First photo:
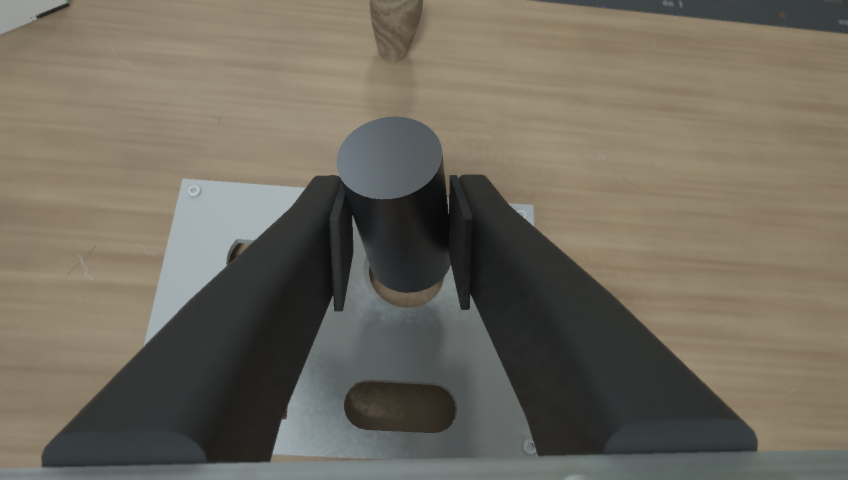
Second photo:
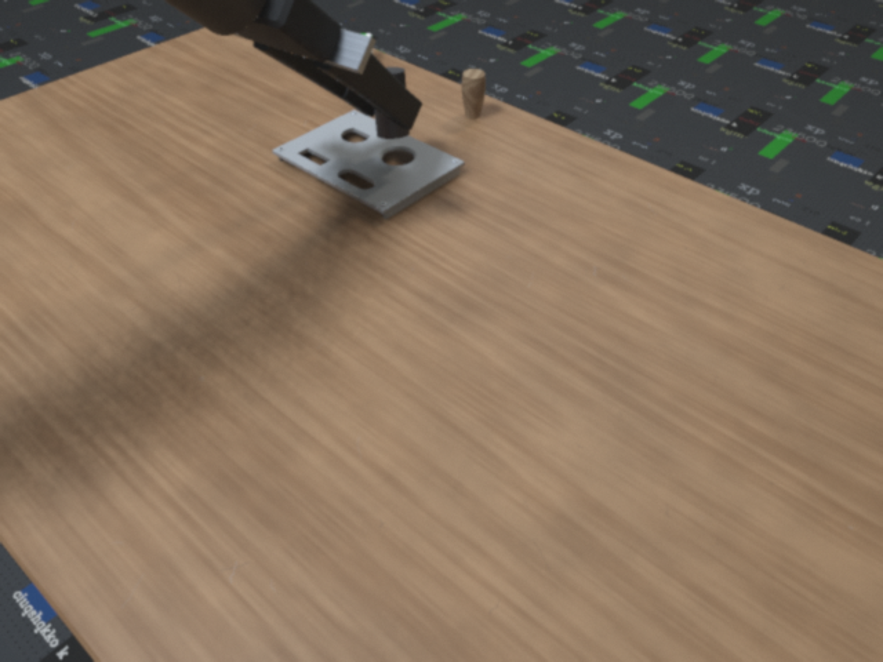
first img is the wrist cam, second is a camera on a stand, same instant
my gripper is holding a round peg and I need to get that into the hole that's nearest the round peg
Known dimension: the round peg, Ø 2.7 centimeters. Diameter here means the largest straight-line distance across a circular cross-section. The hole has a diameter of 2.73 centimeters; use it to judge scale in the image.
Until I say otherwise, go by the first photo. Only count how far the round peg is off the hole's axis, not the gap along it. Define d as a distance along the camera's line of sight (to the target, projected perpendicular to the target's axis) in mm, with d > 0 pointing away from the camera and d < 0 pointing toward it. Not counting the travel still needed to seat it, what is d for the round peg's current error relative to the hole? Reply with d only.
-3.4
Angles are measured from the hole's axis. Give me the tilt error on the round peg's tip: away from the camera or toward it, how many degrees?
Toward the camera, 6°
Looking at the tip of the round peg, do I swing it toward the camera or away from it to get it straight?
Away
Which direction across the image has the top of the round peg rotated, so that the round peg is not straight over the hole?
Left
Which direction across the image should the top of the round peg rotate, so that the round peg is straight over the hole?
Right
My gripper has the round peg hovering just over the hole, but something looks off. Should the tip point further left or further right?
Further left.
